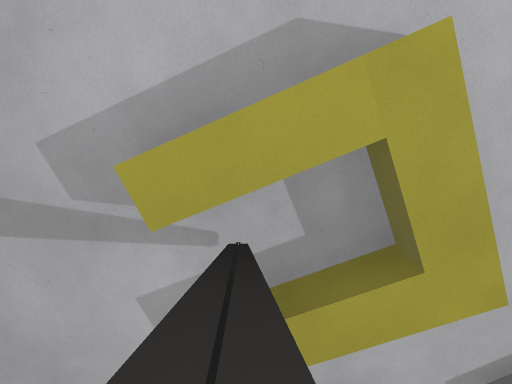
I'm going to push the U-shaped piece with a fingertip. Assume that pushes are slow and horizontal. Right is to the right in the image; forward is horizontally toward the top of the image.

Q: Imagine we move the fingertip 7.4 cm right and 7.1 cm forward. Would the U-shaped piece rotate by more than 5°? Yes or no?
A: Yes

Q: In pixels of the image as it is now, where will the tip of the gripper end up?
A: (446, 69)
